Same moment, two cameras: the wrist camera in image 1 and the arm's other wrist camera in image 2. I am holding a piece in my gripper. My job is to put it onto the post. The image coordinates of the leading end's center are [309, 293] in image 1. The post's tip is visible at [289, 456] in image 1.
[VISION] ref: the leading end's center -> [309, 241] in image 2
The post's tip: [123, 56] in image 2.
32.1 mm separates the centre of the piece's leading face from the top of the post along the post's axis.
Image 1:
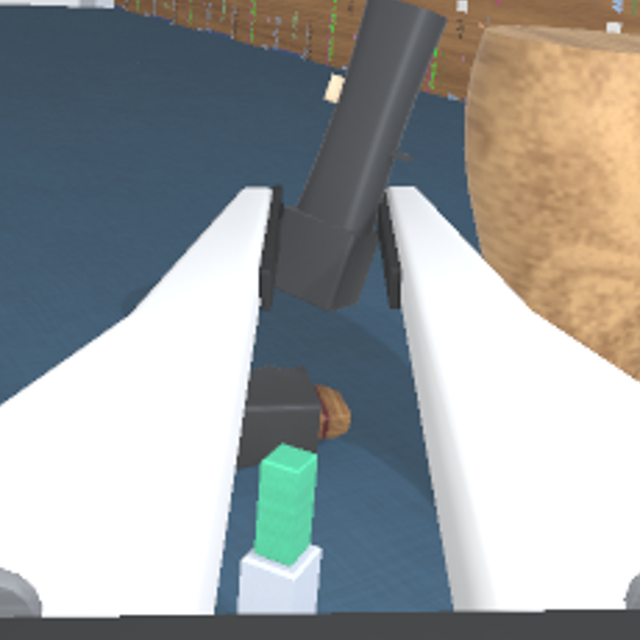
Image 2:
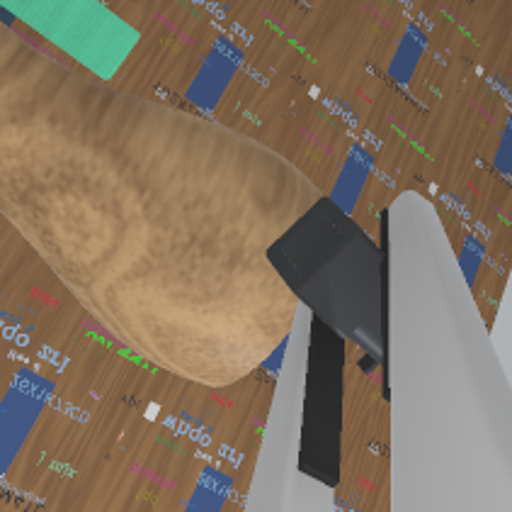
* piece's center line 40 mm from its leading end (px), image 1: [399, 32]
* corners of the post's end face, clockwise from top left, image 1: [264, 459], [282, 443], [314, 453], [297, 469]
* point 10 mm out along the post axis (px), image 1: [294, 401]
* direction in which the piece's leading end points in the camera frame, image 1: [-0.32, 0.94, 0.14]
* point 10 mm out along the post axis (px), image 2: [188, 104]
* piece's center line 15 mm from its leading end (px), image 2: [369, 302]
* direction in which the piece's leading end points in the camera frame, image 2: [-0.57, -0.59, -0.57]
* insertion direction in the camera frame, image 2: [-0.75, -0.54, -0.37]
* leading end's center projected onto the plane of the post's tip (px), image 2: [103, 93]
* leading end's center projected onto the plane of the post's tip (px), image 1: [293, 485]
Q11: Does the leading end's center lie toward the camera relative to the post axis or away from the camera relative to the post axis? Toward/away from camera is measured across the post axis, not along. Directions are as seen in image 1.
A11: toward
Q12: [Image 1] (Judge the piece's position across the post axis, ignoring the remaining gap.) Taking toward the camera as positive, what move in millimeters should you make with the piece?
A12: -8.8 mm
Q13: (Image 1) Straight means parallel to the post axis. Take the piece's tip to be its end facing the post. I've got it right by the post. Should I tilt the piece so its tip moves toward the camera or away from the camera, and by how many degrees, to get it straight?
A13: Tip away from the camera, 7°
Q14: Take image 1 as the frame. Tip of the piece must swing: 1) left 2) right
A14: 2
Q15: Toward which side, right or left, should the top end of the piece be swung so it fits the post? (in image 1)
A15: left
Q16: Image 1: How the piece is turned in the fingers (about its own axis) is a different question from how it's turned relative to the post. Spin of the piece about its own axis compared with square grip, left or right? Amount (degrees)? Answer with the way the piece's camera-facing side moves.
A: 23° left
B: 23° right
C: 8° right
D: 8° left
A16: A
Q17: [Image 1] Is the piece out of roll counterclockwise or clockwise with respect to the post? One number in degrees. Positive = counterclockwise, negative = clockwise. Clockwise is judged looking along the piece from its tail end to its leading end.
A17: 1
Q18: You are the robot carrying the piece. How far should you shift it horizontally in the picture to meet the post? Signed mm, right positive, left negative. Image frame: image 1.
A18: -0.9 mm
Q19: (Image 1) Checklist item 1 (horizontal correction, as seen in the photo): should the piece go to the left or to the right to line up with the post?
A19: Left
